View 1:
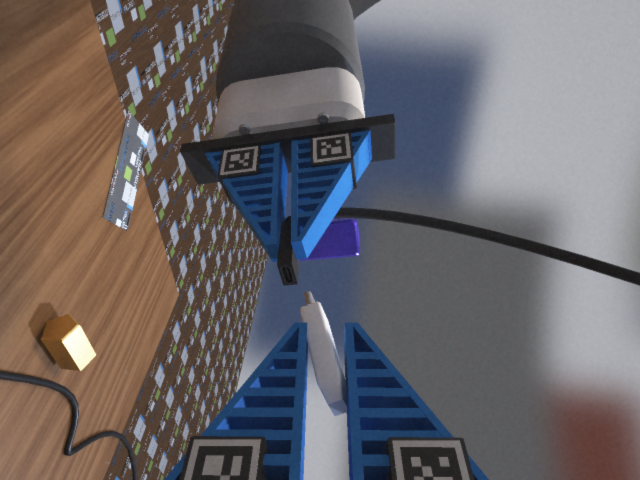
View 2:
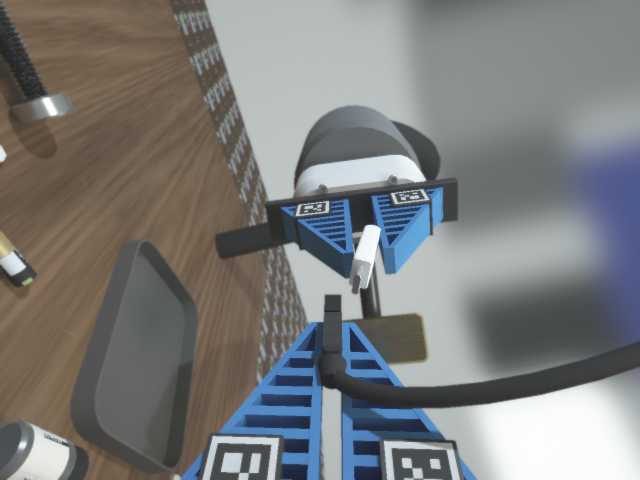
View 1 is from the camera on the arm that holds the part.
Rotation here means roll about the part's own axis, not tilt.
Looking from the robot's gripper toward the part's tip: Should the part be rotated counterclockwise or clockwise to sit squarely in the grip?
Clockwise

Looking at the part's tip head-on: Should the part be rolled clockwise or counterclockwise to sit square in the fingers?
Counterclockwise

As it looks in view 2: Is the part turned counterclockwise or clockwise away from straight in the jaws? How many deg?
15° clockwise

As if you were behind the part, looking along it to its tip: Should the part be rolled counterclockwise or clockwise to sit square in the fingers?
Clockwise
